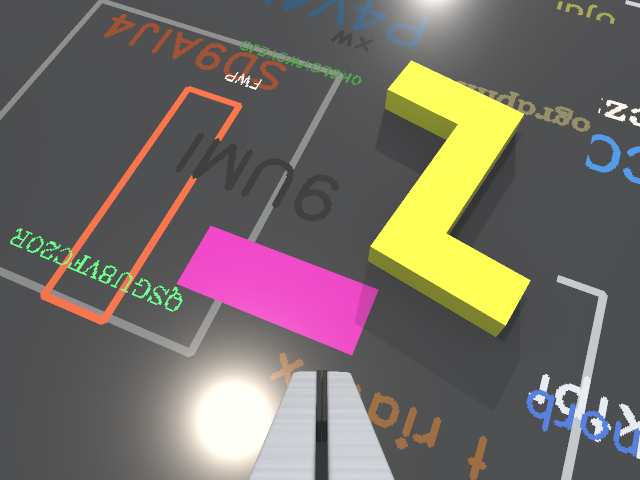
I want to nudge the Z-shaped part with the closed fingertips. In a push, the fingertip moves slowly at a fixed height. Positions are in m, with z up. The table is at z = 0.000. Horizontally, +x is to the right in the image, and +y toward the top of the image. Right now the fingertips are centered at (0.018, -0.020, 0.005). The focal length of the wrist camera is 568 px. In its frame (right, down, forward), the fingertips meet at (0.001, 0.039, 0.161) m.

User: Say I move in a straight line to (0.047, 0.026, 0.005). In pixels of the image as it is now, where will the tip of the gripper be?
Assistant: (412, 237)

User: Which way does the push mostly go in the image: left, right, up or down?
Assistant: up

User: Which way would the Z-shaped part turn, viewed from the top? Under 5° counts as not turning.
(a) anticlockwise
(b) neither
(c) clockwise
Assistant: b
